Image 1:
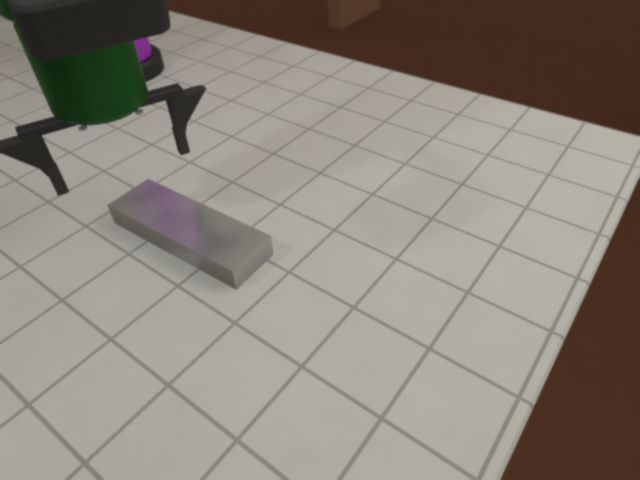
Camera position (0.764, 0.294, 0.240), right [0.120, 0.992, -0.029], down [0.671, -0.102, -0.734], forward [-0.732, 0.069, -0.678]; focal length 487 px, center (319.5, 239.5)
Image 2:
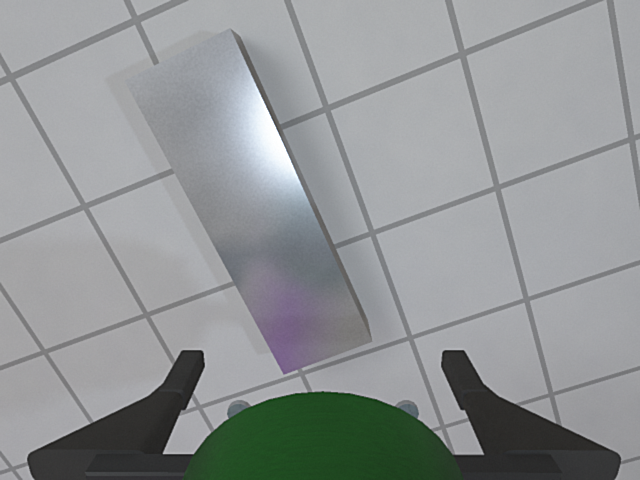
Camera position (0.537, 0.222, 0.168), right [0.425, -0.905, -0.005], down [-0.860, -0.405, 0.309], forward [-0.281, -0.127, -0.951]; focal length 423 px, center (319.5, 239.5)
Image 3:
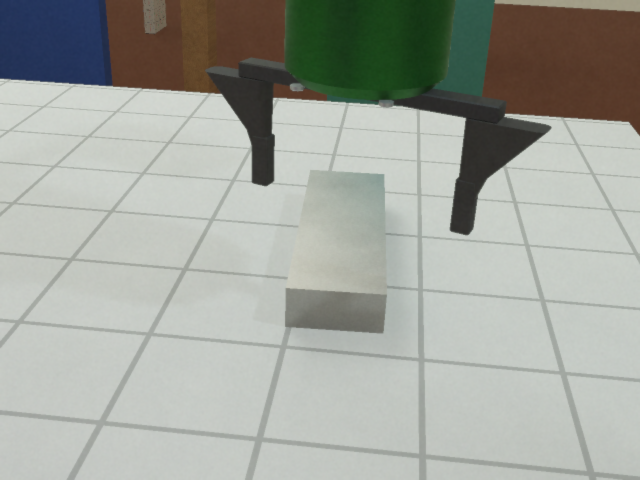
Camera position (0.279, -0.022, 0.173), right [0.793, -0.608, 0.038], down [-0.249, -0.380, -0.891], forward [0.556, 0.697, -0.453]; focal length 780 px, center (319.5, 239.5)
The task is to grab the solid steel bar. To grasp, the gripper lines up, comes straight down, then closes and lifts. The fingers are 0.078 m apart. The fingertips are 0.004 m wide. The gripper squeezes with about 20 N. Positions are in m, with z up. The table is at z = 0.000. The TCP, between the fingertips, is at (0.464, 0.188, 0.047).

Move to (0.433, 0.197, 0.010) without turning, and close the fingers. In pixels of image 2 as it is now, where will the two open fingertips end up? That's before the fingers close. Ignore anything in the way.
(182, 358) and (363, 358)

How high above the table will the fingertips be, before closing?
0.010 m

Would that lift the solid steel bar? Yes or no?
No
